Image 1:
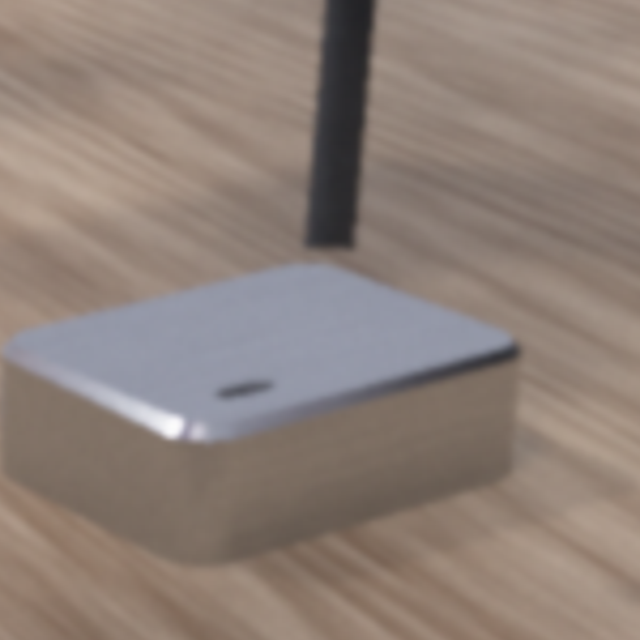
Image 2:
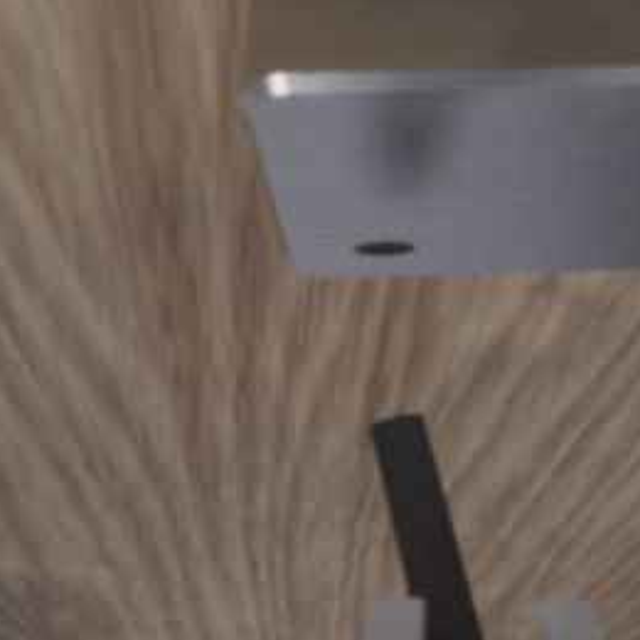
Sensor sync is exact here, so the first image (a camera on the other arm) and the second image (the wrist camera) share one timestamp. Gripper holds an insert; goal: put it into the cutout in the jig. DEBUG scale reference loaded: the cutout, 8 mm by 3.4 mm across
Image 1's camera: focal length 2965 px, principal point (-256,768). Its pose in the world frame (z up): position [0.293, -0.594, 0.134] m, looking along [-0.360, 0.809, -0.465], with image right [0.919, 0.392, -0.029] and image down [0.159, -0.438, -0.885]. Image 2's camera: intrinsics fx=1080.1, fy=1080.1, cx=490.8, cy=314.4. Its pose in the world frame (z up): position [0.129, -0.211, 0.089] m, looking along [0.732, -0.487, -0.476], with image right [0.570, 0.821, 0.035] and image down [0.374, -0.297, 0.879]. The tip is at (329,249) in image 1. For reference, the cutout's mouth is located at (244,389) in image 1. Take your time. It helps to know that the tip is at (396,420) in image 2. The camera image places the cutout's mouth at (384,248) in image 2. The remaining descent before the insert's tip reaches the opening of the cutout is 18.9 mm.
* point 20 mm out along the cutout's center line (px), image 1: (254,215)
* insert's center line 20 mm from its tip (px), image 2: (430,557)
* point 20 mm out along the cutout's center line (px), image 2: (382,392)
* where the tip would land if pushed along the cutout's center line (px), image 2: (397,292)
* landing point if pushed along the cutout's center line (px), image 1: (318,417)
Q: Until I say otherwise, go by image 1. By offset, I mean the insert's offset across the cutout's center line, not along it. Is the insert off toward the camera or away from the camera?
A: toward the camera
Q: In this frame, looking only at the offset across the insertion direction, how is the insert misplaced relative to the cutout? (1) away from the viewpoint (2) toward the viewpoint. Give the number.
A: 2
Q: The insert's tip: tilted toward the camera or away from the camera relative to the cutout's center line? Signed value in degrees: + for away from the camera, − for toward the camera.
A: -18
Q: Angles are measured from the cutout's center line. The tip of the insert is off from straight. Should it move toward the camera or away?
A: away
